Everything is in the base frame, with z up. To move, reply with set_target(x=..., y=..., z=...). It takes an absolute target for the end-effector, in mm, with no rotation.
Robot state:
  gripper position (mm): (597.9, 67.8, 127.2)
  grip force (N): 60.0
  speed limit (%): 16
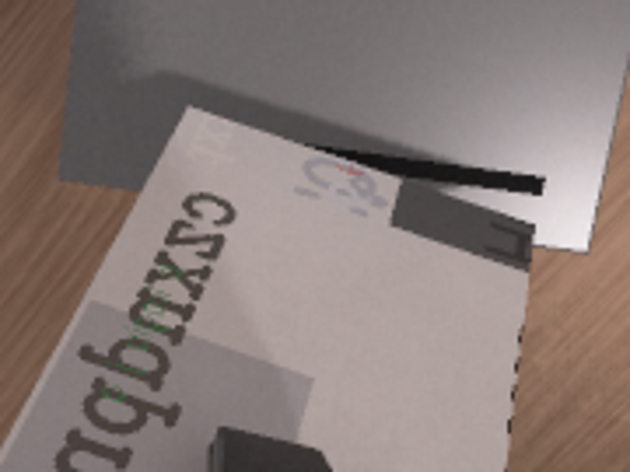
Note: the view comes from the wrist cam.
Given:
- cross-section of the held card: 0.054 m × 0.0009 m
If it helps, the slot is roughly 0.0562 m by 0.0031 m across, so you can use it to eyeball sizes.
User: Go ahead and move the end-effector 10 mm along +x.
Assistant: set_target(x=607.9, y=67.8, z=127.2)
